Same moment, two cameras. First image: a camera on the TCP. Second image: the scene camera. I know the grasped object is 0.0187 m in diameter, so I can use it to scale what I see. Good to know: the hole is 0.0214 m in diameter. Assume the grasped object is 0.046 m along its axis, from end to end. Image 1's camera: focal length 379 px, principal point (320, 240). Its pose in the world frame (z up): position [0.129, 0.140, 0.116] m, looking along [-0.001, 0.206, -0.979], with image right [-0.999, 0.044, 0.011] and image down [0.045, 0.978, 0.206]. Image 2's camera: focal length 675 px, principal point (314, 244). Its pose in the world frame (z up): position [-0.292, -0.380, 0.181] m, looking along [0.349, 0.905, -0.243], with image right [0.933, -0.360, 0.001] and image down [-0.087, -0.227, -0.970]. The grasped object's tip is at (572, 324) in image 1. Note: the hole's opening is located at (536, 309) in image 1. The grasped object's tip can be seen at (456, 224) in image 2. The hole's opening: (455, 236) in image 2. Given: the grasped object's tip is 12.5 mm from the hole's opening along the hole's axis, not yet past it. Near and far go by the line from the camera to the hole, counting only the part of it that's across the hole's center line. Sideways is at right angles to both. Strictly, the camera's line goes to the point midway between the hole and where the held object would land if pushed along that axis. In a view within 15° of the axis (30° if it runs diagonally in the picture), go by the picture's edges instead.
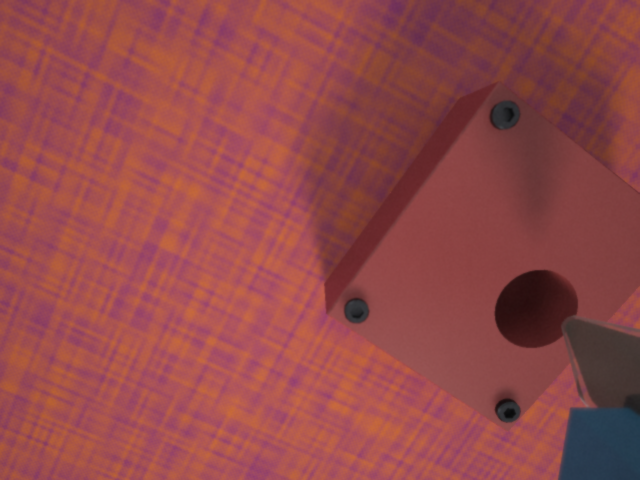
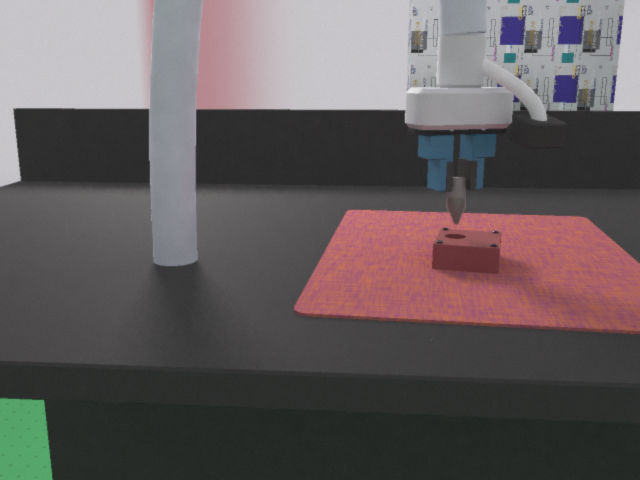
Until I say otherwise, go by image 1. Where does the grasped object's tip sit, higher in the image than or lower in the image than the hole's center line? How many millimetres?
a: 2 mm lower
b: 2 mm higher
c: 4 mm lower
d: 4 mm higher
b

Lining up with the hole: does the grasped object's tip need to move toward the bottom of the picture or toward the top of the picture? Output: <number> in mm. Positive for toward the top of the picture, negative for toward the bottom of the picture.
-2

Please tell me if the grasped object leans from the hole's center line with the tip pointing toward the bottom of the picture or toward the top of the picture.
Up

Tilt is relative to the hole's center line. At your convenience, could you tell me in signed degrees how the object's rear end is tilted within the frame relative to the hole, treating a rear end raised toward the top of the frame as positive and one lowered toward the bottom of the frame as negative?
-7°
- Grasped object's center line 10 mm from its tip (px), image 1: (603, 352)
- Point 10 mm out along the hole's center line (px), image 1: (560, 326)
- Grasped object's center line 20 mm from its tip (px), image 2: (456, 204)
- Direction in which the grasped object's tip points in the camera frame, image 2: [0.03, 0.99, 0.11]
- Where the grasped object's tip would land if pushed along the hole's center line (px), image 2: (455, 236)
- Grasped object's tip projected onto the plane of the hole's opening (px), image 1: (539, 304)
